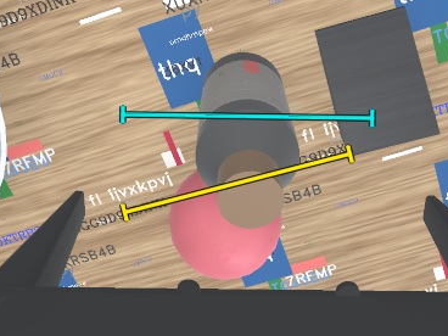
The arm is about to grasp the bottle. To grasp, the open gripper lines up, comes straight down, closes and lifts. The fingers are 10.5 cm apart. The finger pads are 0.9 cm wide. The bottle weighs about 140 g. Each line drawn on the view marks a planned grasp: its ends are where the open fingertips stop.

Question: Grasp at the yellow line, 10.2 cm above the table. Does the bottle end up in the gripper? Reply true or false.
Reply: true
